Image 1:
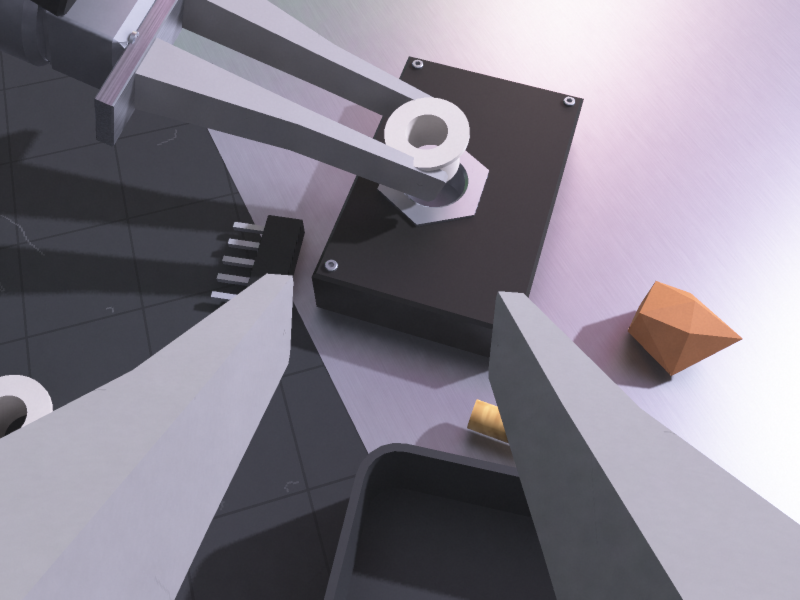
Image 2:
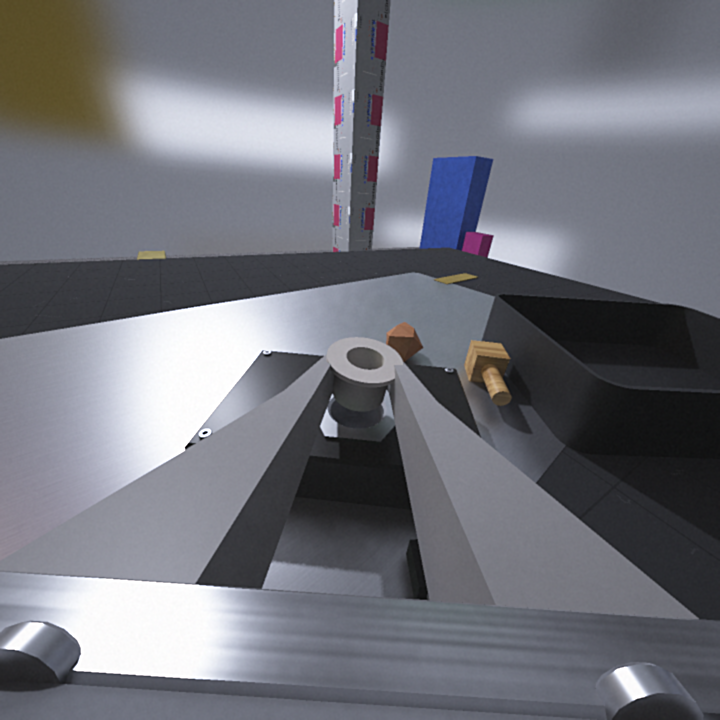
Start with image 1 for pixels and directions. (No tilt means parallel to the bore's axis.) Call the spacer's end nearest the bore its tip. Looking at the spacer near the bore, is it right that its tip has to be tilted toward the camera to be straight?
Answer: Yes

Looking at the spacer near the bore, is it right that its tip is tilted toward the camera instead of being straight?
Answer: No

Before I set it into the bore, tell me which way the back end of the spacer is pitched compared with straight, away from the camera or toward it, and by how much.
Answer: Toward the camera by 5°

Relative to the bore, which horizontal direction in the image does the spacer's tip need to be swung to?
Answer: Left

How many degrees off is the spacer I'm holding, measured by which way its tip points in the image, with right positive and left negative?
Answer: 6°

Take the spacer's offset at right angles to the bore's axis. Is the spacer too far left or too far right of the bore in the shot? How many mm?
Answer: Left, 2.1 mm
